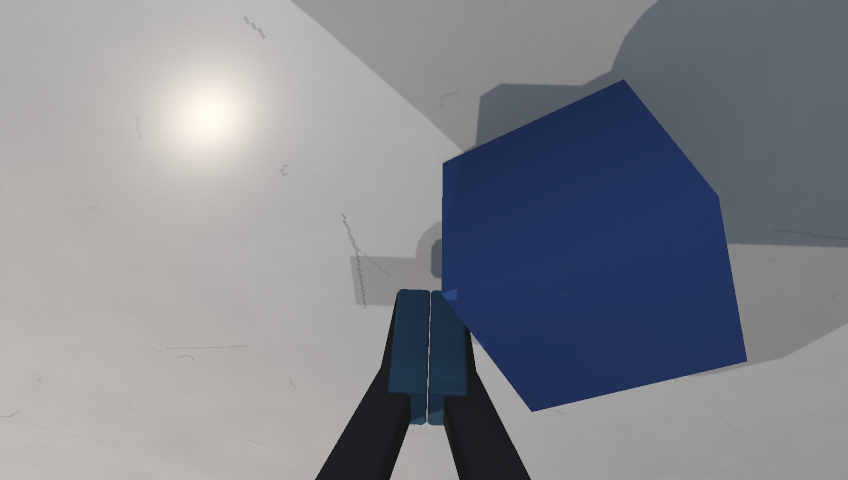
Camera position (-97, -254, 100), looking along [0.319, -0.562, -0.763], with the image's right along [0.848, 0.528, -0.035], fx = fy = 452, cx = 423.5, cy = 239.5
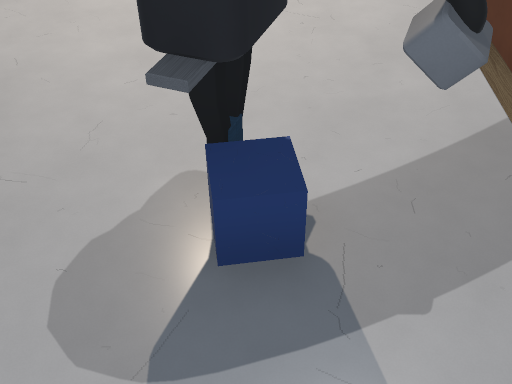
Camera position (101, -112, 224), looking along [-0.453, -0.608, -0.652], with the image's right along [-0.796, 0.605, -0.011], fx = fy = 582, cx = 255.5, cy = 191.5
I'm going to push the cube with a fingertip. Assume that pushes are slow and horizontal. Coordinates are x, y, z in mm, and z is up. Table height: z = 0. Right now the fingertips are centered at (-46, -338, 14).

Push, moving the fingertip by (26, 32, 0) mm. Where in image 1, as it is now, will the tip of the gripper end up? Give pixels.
(576, 278)

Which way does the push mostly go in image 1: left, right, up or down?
right

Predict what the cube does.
It slides, and turns counterclockwise by about 45° (seen from above).

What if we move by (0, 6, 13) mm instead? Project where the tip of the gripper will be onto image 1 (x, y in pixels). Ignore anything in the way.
(442, 331)

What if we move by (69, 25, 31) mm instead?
(709, 447)

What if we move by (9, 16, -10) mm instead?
(488, 263)
